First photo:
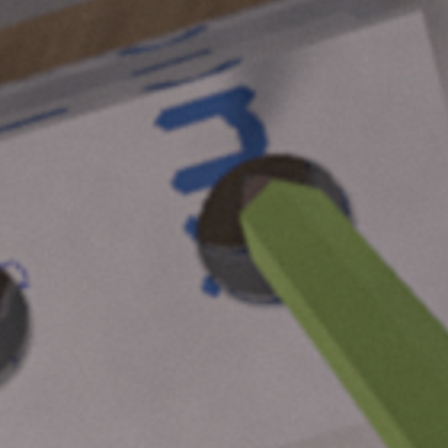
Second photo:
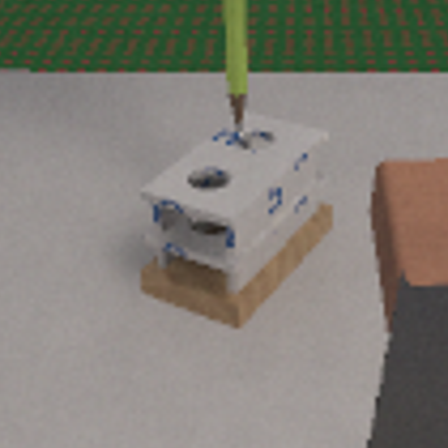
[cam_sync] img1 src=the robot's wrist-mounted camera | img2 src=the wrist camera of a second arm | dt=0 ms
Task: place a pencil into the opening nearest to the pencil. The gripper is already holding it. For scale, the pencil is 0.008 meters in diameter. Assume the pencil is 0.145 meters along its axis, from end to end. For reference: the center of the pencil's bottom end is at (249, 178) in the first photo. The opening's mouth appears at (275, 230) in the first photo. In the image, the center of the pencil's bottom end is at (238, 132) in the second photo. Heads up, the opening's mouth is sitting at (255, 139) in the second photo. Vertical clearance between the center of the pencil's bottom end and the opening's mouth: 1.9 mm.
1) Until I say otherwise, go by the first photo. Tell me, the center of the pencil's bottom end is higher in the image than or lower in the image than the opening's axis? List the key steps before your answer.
Leading end at (249, 178), opening at (275, 230)
Gap along the axis ≈ 1.9 mm
Pushed straight in, it lands at (245, 173)
Its miss has a component of 57.0 px up in the image
Scale that way ≈ 10.72 px/mm
Offset = 57.0 / 10.72 = 5.3 mm
Final answer: Higher
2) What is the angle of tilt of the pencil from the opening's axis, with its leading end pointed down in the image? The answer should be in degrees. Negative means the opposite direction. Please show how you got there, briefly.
Leading end at (249, 178)
50 mm back along its center line: (378, 339)
If it were straight, that would be at (378, 339)
The difference has a component of 0.0 px up in the image
At about 13.58 px/mm, that's 0.0 / 13.58 = 0.0 mm
Its tail end leans asin(0.0 / 50) = 0° that way
Final answer: 0
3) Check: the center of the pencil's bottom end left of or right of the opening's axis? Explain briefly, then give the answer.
Leading end at (249, 178), opening at (275, 230)
Gap along the axis ≈ 1.9 mm
Pushed straight in, it lands at (245, 173)
Its miss has a component of 33.1 px left
Scale that way ≈ 11.0 px/mm
Offset = 33.1 / 11.0 = 3.0 mm
Final answer: Left
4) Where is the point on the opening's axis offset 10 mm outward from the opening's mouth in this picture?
(297, 259)
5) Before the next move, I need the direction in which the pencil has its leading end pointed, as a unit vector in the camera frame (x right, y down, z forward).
[0.00, -0.28, 0.96]
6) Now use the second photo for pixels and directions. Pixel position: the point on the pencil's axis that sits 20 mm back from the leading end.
(237, 82)
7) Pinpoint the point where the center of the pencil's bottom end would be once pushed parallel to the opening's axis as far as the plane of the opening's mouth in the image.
(239, 137)
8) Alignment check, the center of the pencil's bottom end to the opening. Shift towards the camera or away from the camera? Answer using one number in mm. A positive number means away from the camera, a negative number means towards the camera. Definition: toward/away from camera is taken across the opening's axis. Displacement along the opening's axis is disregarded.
-2.0
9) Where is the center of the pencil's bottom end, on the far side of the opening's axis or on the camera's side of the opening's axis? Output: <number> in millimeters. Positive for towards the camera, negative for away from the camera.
-2.0
